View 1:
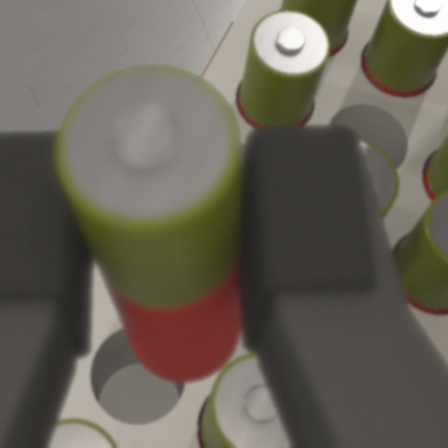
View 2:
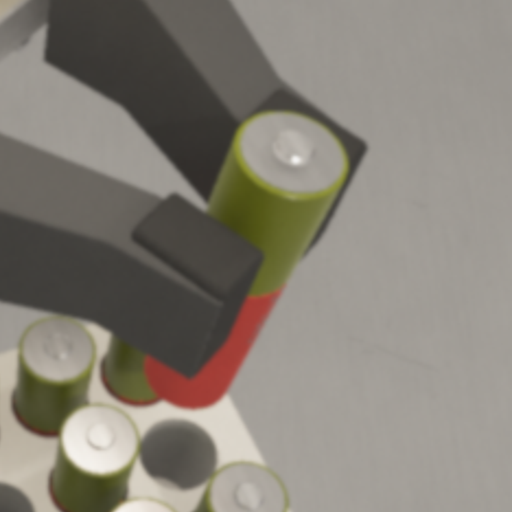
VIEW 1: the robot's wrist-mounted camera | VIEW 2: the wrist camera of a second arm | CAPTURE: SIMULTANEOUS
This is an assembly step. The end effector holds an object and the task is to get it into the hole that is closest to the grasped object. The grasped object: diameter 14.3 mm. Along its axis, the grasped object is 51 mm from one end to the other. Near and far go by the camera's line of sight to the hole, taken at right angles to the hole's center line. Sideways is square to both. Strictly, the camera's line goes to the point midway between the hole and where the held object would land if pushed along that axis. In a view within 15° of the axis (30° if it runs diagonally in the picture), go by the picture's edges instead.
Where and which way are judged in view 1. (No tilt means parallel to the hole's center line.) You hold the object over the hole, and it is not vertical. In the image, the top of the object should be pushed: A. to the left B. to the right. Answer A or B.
B
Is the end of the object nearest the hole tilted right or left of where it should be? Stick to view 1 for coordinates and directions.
right
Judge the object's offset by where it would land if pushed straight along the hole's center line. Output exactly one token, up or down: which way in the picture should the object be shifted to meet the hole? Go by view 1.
up
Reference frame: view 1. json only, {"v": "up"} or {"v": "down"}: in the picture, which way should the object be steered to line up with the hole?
{"v": "up"}
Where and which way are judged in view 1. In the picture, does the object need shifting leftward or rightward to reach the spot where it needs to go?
It needs shifting leftward.
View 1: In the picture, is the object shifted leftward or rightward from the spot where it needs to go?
It's shifted rightward.
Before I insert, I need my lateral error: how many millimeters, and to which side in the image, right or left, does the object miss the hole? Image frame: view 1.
6 mm, right
